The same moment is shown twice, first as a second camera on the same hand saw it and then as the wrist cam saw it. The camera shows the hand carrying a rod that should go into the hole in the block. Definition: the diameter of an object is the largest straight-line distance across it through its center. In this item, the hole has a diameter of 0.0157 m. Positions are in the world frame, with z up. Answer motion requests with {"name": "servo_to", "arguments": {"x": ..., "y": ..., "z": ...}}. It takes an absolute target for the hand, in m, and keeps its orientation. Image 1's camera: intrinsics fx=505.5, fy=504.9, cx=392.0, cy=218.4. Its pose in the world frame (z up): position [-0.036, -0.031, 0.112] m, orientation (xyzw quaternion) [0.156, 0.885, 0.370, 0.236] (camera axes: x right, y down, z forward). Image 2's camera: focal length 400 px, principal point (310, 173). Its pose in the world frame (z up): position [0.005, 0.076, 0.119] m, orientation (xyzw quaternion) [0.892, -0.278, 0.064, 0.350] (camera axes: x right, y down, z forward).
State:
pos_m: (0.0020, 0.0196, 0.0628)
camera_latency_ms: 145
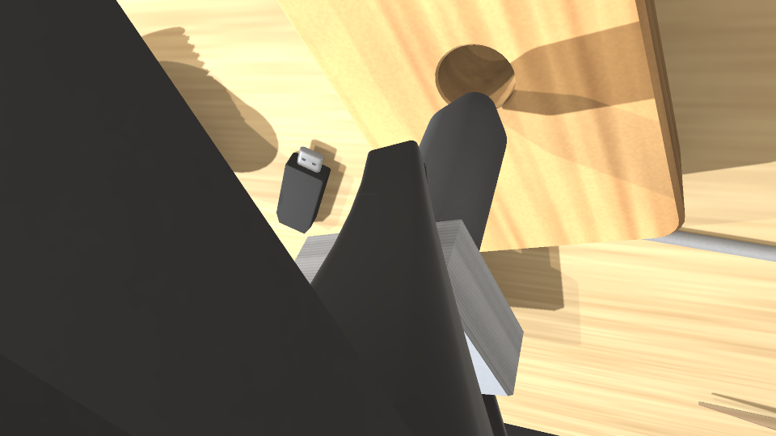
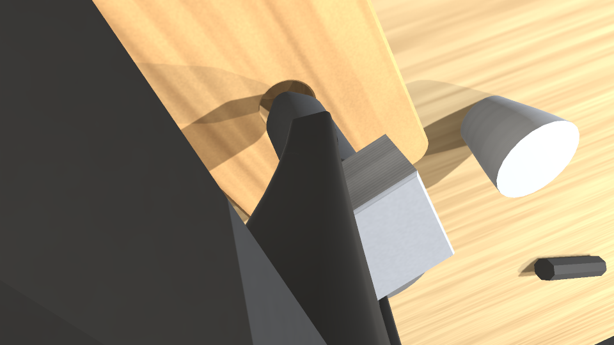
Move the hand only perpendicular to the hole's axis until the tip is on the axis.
{"name": "servo_to", "arguments": {"x": 0.0017, "y": 0.0161, "z": 0.0628}}
